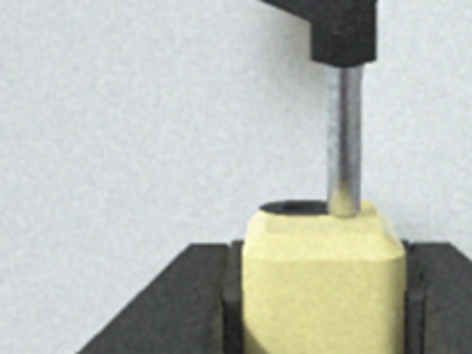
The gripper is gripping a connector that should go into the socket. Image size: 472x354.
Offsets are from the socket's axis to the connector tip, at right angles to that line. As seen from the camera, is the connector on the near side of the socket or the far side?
near
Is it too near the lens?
Yes
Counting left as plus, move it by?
5 mm
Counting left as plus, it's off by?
-5 mm
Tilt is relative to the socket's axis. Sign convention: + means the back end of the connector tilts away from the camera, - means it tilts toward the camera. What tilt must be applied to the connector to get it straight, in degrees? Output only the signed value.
+8
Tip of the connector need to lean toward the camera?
Yes
